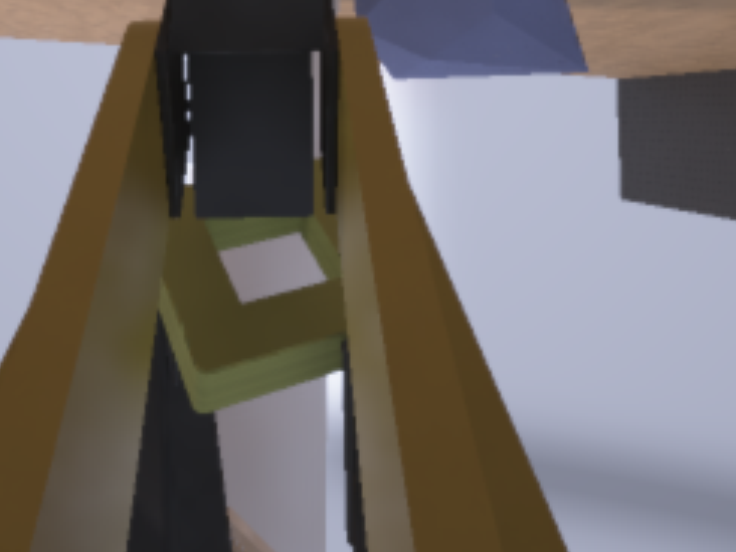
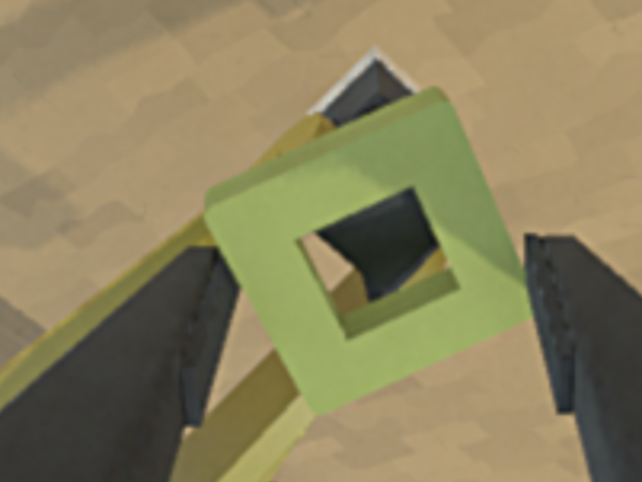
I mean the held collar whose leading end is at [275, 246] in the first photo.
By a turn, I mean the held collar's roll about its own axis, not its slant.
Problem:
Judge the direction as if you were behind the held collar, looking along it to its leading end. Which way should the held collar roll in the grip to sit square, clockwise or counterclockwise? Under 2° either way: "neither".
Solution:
clockwise

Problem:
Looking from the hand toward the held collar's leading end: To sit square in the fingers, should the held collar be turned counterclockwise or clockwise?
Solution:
clockwise
